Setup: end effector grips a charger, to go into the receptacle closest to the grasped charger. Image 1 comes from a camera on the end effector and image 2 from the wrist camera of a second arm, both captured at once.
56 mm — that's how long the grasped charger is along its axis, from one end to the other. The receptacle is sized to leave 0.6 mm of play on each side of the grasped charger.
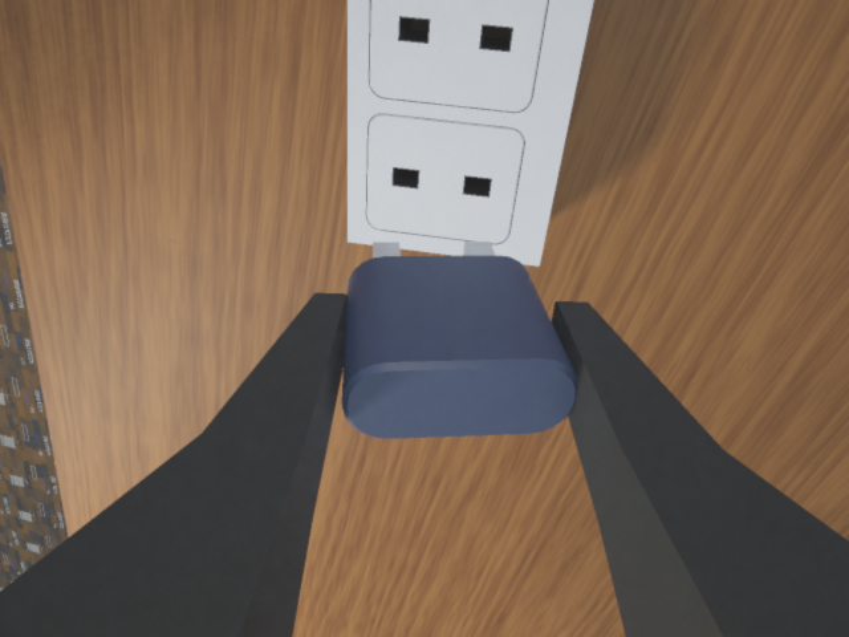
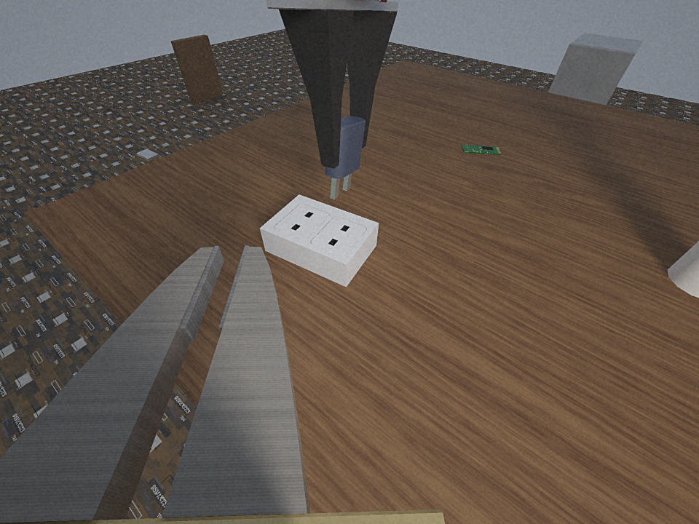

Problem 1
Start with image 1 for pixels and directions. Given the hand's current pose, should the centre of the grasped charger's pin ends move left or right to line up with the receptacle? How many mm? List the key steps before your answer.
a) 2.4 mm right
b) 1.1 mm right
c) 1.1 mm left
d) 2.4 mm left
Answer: Tip at (431, 248), receptacle at (441, 182)
Gap along the axis ≈ 44.3 mm
Pushed straight in, it lands at (449, 183)
Its miss has a component of 8.0 px right
Scale that way ≈ 3.29 px/mm
Offset = 8.0 / 3.29 = 2.4 mm
So: d
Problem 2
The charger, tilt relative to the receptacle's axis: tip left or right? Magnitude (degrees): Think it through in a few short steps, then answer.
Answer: Tip at (431, 248)
50 mm back along its center line: (458, 379)
If it were straight, that would be at (395, 377)
The difference has a component of 60.2 px right
At about 5.78 px/mm, that's 60.2 / 5.78 = 10.4 mm
Its back end leans asin(10.4 / 50) = 12° that way, so its tip points left
So: left, 12°
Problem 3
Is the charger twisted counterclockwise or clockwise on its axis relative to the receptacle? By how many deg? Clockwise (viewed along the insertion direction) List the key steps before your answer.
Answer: Across its tip, its midline runs from (372, 248) to (488, 247)
Matched to the receptacle, that would run from (372, 246) to (488, 249)
So it's rolled about 2° counterclockwise
So: counterclockwise, 2°
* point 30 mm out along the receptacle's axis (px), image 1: (428, 222)
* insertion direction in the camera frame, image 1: [0.13, -0.54, 0.83]
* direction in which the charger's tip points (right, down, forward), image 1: [-0.08, -0.55, 0.83]
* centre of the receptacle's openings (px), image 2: (339, 235)
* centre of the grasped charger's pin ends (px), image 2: (340, 193)
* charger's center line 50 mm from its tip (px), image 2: (346, 129)
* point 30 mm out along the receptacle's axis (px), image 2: (339, 208)
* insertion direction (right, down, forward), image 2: [-0.02, 0.69, 0.73]
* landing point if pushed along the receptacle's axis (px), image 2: (340, 233)
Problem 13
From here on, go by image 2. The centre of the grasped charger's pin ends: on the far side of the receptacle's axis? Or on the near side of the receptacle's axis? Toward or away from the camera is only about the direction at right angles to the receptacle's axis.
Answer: far side
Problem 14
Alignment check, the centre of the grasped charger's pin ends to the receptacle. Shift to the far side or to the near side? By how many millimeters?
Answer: near side, 2.1 mm
